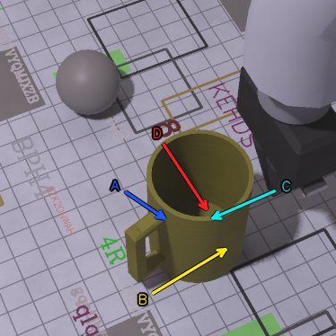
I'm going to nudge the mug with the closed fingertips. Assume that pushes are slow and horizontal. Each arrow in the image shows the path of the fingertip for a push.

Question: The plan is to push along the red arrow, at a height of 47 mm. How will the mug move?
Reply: It slides, and turns clockwise by about 15° (seen from above).
